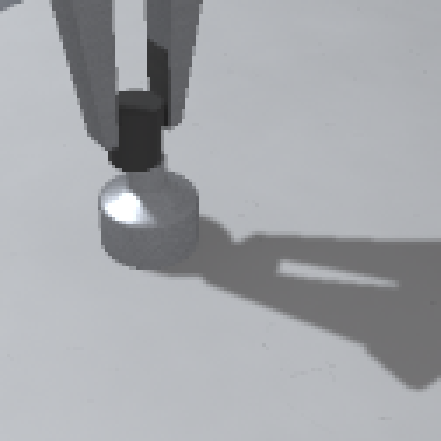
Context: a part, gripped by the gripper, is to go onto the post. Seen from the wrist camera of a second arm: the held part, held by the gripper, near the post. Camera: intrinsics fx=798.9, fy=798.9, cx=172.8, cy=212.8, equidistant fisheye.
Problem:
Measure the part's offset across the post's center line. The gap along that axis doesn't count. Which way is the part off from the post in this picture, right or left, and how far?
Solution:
Left, 4.1 mm
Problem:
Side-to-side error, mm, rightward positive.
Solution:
-4.1 mm
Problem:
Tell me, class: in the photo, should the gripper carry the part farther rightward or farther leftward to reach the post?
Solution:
It should carry it farther rightward.
